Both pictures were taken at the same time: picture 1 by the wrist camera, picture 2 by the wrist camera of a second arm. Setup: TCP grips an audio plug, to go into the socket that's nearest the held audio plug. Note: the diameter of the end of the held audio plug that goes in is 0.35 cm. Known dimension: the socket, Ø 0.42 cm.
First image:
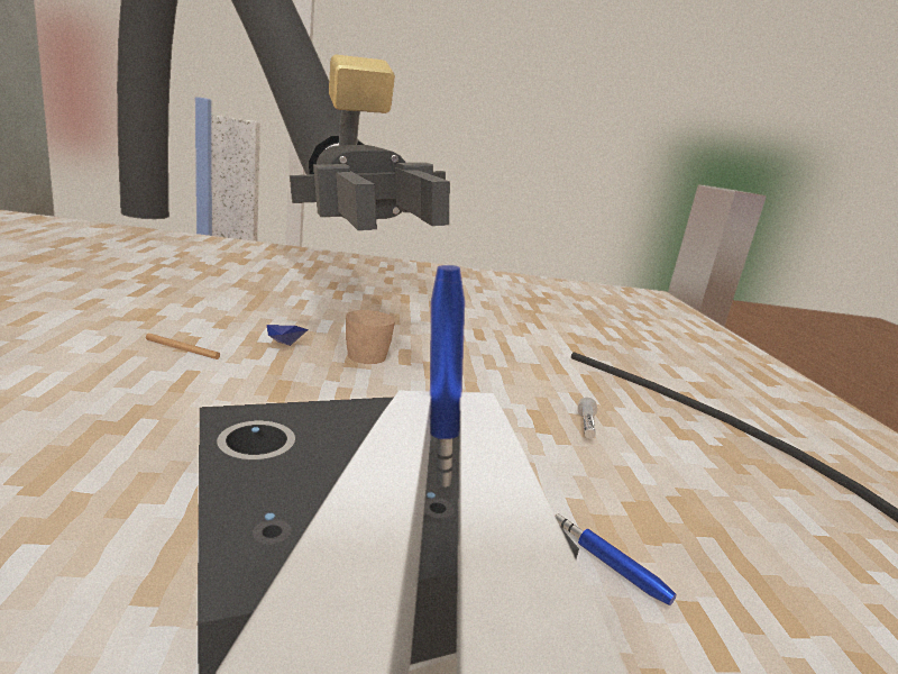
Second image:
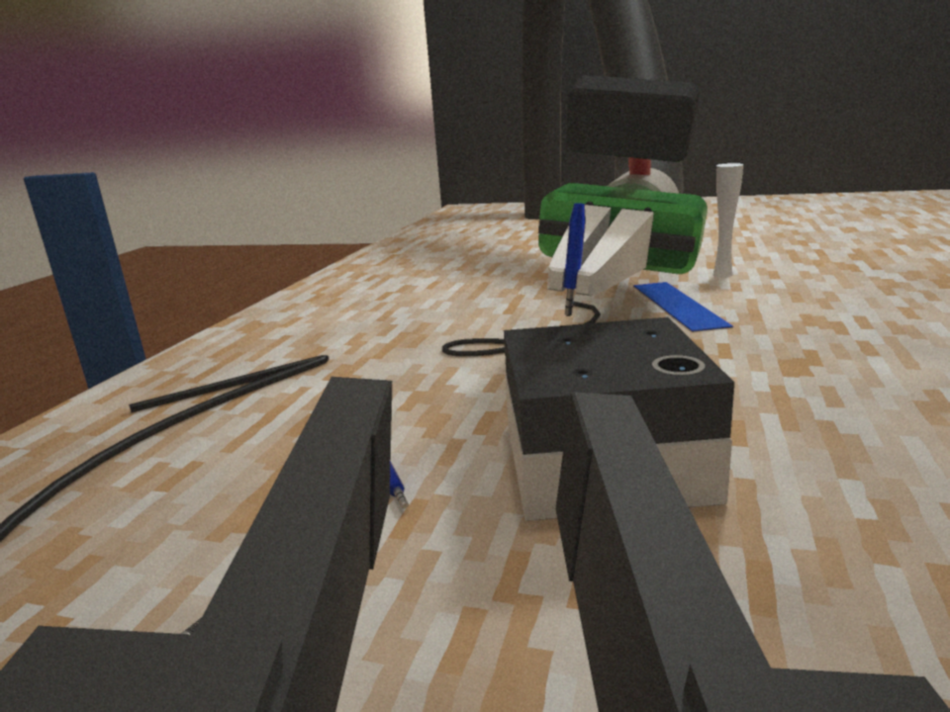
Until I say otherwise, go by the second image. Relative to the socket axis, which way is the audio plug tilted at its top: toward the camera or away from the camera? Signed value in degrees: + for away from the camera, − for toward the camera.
-1.3
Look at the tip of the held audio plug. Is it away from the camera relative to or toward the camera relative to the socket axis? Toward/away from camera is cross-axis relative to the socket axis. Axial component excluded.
Away
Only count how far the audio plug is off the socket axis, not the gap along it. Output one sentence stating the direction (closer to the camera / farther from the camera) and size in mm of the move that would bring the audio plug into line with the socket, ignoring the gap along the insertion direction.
Move it 4.8 mm closer to the camera.
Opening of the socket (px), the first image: (437, 508)
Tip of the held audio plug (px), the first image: (443, 484)
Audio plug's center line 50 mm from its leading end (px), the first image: (448, 274)
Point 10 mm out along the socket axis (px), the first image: (443, 473)
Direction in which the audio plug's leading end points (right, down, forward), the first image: [-0.02, 0.94, 0.34]
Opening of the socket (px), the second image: (566, 340)
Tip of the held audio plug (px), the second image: (568, 315)
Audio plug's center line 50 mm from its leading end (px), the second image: (579, 207)
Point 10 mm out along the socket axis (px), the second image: (565, 319)
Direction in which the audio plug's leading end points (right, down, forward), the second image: [-0.04, 0.92, 0.40]
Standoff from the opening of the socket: 10.3 mm
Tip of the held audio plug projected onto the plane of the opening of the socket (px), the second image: (568, 336)
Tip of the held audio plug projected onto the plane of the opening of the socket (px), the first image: (438, 521)
